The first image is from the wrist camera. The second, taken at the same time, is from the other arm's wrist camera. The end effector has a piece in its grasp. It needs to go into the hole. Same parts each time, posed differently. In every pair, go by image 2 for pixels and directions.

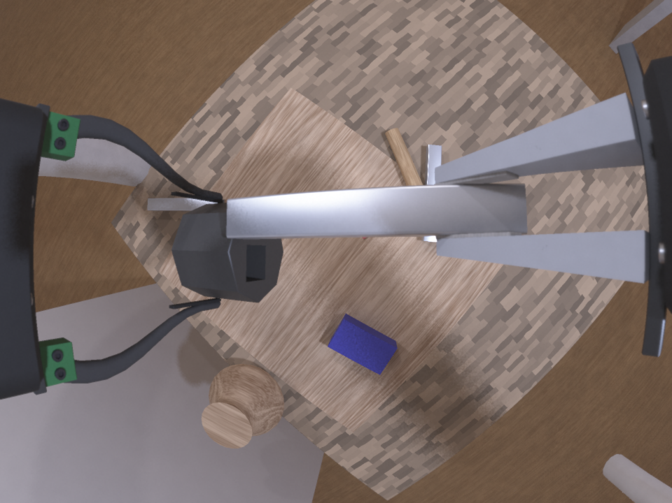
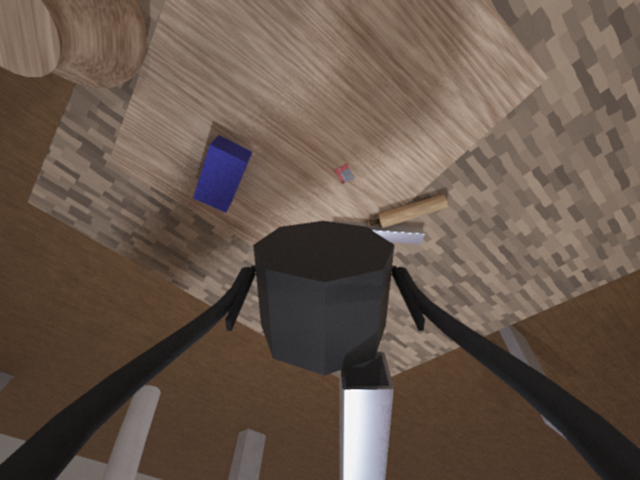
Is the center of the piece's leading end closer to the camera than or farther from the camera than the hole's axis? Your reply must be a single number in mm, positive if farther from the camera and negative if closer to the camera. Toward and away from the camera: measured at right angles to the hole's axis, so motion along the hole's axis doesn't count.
-19.9

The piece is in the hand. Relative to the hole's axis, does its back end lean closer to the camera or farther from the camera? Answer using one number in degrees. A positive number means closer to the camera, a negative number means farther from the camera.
+0.8

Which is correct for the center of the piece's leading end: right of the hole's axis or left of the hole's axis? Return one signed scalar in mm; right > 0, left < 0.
+24.7
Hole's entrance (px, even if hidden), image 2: (309, 330)
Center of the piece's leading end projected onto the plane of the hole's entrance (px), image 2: (365, 366)

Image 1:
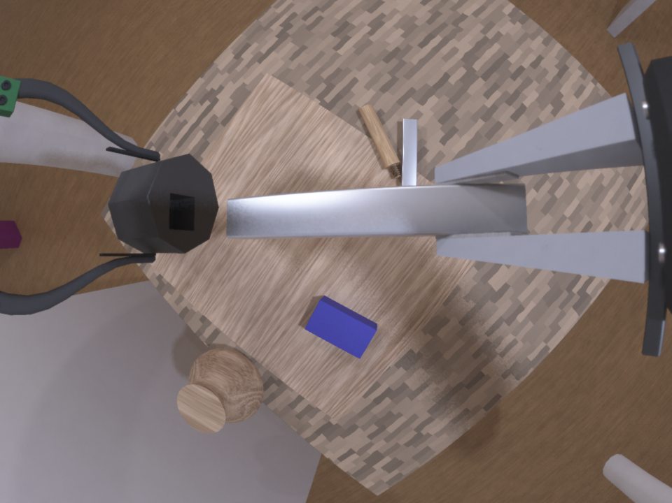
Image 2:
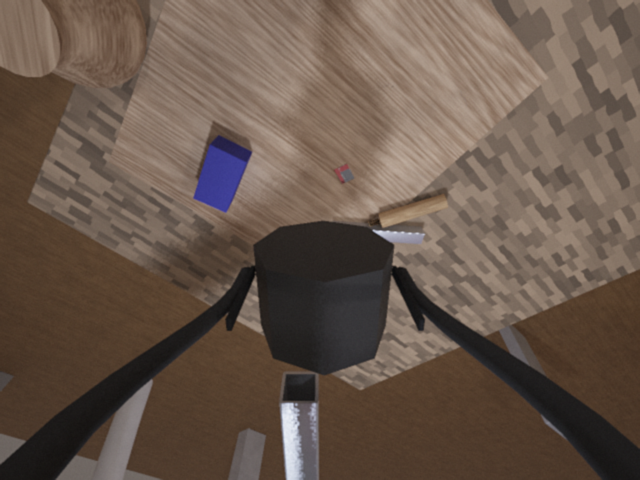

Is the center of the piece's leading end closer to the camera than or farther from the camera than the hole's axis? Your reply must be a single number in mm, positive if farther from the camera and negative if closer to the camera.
+3.5

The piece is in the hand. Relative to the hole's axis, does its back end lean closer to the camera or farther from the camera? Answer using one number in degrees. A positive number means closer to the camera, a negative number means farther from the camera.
-1.2

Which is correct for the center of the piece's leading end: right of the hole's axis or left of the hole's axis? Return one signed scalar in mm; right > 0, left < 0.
-5.9
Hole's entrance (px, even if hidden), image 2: (309, 330)
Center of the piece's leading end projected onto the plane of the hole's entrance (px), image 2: (297, 326)

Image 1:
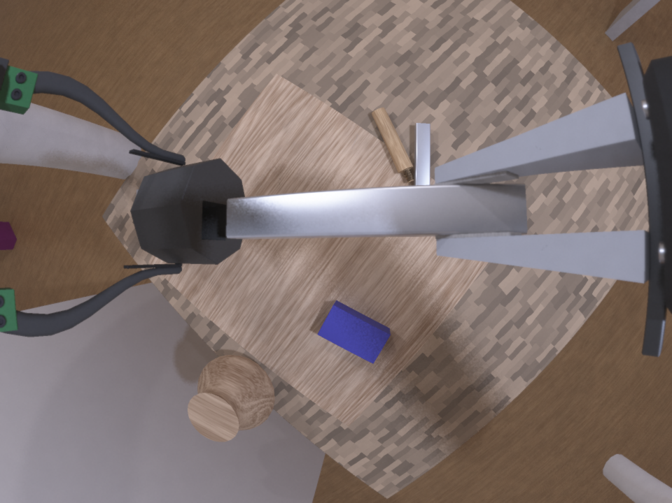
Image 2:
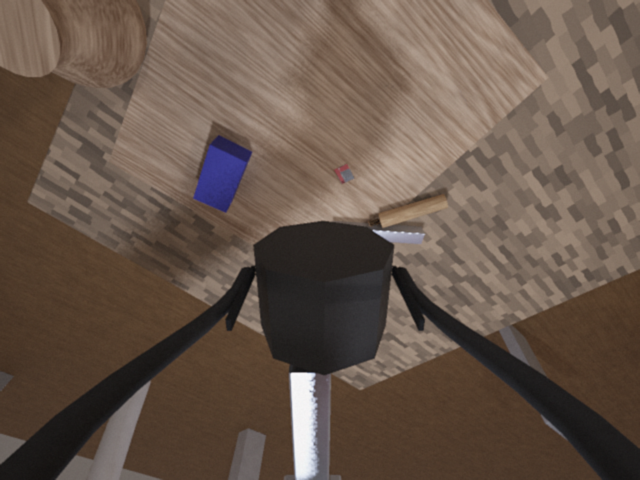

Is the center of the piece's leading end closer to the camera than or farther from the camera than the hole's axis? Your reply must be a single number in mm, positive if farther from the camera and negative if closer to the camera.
0.0

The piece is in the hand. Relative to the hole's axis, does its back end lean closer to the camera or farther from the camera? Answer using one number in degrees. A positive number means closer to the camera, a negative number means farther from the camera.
0.0

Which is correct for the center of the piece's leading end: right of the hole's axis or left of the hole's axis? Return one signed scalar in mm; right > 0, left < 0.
0.0
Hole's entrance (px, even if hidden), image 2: (309, 330)
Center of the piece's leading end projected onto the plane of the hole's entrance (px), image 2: (309, 330)

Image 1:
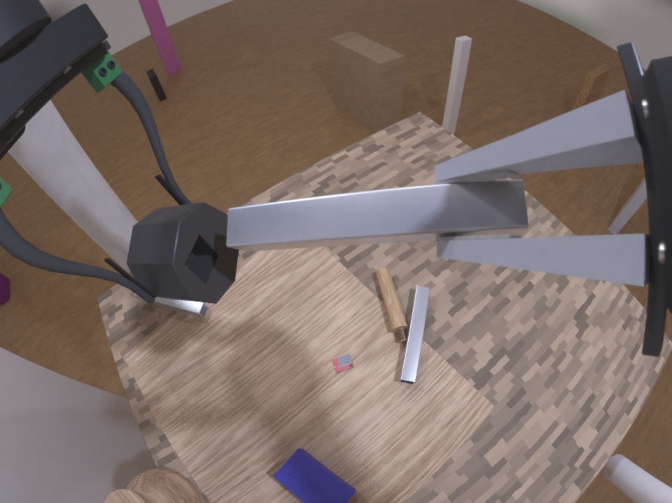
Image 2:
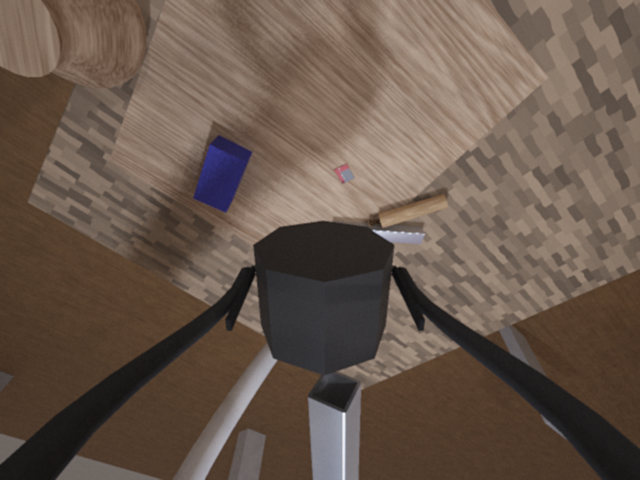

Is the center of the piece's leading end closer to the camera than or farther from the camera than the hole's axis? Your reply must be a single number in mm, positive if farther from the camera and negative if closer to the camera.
-9.4

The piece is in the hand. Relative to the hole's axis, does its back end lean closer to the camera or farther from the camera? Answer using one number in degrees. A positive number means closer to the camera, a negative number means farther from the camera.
+1.4

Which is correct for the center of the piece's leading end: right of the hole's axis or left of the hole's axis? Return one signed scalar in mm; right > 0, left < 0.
+12.1
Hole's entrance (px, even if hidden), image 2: (309, 330)
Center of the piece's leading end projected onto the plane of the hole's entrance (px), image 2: (336, 345)
